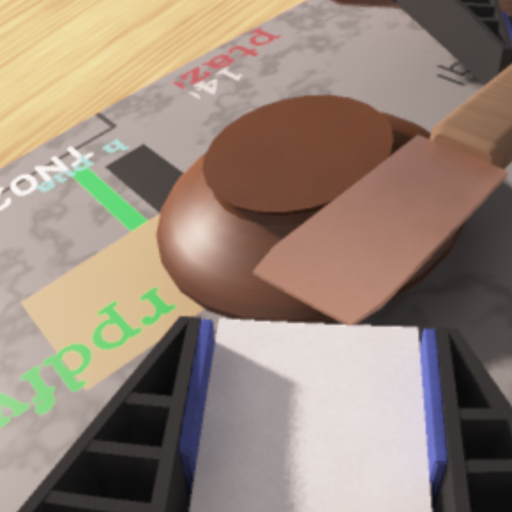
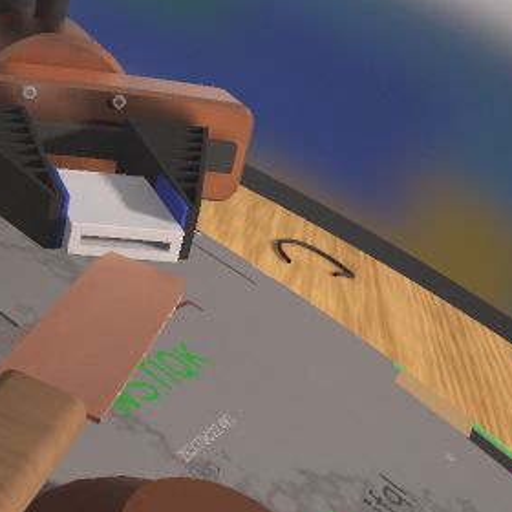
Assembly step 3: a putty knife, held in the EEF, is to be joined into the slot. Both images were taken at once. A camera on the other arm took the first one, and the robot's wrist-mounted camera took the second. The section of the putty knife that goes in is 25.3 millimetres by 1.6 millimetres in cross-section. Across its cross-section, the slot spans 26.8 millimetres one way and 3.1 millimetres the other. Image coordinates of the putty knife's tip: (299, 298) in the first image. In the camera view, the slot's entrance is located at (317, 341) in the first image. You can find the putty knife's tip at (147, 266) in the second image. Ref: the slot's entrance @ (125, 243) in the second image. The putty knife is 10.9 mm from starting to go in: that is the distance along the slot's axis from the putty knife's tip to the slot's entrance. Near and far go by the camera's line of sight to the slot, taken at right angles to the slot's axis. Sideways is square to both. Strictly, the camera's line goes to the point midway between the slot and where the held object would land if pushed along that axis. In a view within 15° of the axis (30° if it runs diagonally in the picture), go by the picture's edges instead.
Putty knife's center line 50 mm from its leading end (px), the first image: (431, 182)
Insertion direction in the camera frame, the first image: [0.00, 0.56, -0.83]
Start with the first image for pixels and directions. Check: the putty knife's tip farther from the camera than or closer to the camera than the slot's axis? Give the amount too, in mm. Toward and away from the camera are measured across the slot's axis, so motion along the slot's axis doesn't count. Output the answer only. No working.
Farther, 1.1 mm
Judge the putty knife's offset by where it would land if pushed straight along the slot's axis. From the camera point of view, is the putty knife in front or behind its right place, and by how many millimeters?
Behind, 1.1 mm
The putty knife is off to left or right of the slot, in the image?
Left
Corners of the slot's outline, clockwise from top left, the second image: (81, 234), (171, 242), (168, 252), (79, 244)
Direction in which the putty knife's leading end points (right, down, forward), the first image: [-0.56, 0.37, -0.74]
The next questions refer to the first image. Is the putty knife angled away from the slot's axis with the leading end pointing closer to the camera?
Yes
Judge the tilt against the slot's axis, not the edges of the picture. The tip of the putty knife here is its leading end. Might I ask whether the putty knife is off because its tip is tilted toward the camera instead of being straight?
Yes
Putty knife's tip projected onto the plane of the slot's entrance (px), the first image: (296, 343)
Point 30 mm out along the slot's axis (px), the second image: (155, 297)
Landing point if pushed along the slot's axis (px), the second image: (137, 247)
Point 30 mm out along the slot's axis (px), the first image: (322, 226)
